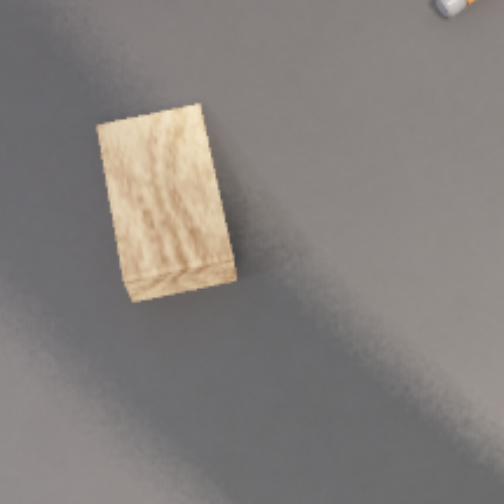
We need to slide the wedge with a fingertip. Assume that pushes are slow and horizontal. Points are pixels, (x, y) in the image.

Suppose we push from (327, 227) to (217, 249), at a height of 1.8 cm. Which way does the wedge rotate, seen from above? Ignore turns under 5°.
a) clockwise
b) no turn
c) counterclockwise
a
